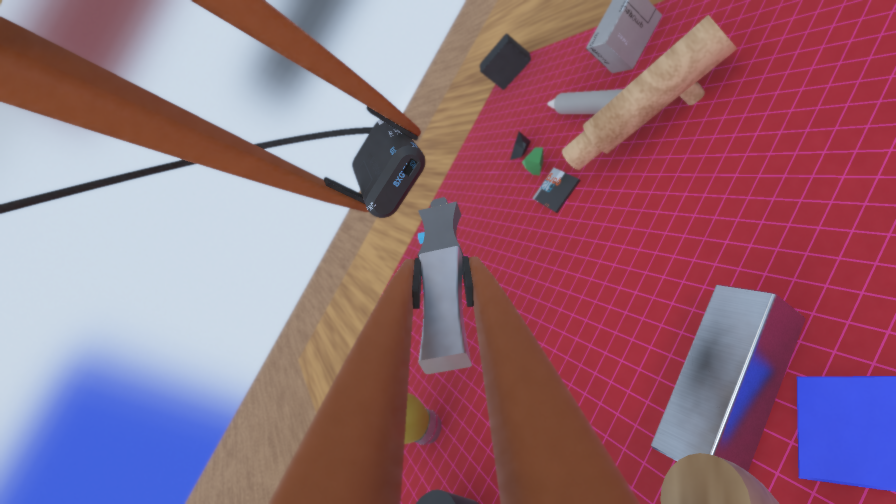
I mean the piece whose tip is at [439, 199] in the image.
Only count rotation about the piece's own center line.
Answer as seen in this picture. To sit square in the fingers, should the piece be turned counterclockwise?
No
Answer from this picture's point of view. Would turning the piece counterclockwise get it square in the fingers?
No
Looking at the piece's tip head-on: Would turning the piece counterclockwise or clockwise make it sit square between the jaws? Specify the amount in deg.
Counterclockwise, 15°
